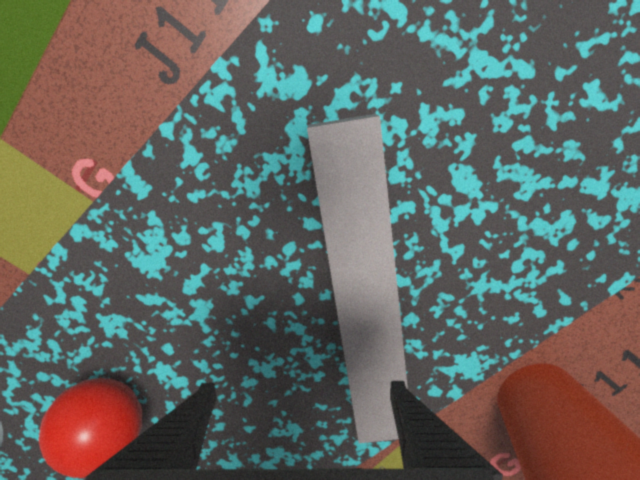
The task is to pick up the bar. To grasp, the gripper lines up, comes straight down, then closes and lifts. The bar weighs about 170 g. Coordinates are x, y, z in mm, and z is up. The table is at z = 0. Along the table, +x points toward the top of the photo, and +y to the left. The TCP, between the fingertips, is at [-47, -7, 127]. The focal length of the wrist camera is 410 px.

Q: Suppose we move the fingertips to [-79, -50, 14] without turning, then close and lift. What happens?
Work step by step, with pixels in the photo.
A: Open fingertips: [326, 311] and [426, 310]
Their height above the table: 14 mm
Way in: clear.
The fingers overlap it by 6 mm from their tips.
Width at the pads: 41 mm
Once gripped, the pads press on it about 10° from head-on.
Weight: about 170 g
Center of mass: [366, 298], 9 mm horizontally from the middle of where it's gripped
The pads can hold that.
Answer: It's held firmly, and lifts cleanly.
